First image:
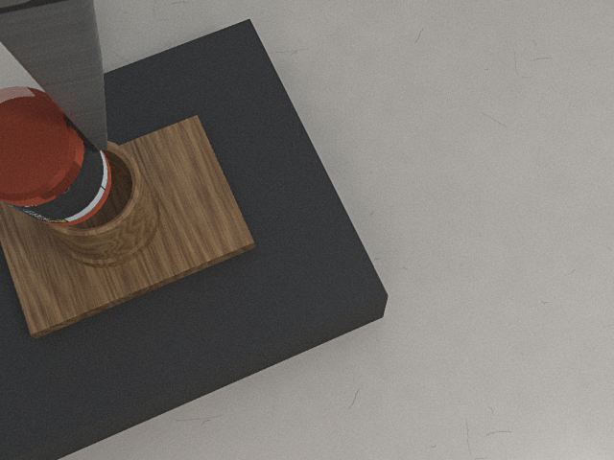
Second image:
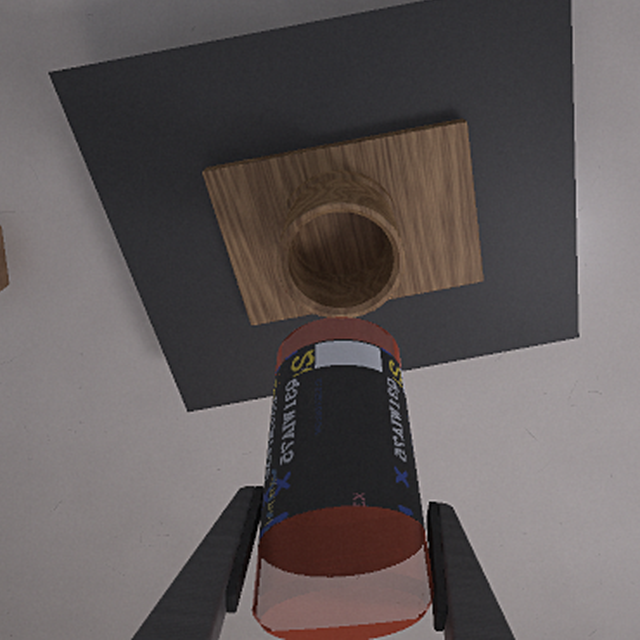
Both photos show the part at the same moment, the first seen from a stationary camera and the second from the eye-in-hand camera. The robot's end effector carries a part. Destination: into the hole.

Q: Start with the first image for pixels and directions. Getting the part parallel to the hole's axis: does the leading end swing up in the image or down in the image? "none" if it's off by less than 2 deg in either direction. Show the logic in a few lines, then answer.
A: Leading end at [64, 179]
50 mm back along its center line: [31, 154]
If it were straight, that would be at [24, 120]
The difference has a component of 31.5 px down in the image
At about 2.52 px/mm, that's 31.5 / 2.52 = 12.5 mm
Its tail end leans asin(12.5 / 50) = 14° that way, so its leading end points up in the image
Final answer: Down

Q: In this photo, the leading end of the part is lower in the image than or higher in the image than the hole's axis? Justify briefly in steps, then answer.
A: Leading end at [64, 179], hole at [86, 185]
Gap along the axis ≈ 37.3 mm
Pushed straight in, it lands at [88, 214]
Its miss has a component of 28.9 px down in the image
Scale that way ≈ 2.01 px/mm
Offset = 28.9 / 2.01 = 14.4 mm
Final answer: Lower

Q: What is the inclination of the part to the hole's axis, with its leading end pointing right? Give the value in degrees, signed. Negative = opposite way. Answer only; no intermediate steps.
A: -4
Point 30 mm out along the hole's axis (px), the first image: [68, 156]
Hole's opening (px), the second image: [341, 263]
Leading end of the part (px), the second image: [338, 354]
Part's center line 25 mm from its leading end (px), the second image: [340, 424]
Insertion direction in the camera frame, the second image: [-0.07, -0.37, 0.93]
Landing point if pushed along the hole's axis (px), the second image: [338, 297]
